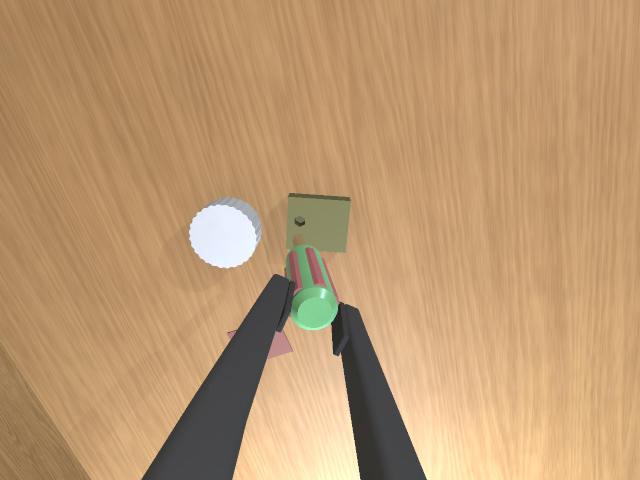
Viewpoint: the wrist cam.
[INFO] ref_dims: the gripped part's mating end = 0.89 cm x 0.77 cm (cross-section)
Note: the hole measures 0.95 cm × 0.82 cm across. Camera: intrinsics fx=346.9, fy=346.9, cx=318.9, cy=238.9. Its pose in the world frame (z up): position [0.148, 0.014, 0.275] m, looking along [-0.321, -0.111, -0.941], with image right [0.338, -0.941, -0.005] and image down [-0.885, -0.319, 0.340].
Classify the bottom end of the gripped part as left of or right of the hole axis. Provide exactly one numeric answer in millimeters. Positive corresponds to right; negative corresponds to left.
2
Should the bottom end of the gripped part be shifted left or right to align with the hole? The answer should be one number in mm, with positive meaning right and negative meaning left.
-2
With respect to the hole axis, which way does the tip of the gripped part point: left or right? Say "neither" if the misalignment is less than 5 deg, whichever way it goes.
Left
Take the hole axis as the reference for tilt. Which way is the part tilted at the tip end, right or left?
Left
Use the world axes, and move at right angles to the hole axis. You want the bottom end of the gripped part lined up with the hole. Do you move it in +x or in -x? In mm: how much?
+x, 1 mm
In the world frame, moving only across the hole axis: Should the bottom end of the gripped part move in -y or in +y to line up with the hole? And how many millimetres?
+y, 2 mm
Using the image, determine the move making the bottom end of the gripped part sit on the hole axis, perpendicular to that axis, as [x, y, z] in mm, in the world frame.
[0.7, 1.9, 0.0]
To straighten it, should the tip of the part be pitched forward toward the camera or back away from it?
The tip should be pitched forward toward the camera.
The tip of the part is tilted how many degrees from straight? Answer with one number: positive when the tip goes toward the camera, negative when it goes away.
-3°
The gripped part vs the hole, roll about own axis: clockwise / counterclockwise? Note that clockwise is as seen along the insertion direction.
Clockwise
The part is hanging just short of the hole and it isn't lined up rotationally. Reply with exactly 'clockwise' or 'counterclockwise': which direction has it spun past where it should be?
clockwise
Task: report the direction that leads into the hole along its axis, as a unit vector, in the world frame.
[0.00, 0.00, -1.00]
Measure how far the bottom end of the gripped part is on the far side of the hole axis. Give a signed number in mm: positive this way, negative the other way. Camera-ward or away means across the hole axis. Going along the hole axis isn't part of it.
1
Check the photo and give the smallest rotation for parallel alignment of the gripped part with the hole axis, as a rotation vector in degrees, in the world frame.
[-6, -4, 0]
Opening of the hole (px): x=299, y=221
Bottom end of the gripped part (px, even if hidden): x=298, y=239
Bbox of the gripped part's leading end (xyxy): [293, 234, 304, 244]
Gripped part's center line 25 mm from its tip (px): x=301, y=252
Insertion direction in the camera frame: [0.00, -0.34, 0.94]
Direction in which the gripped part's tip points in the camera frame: [-0.12, -0.31, 0.94]
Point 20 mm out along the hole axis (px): x=298, y=229
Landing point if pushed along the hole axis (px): x=301, y=222
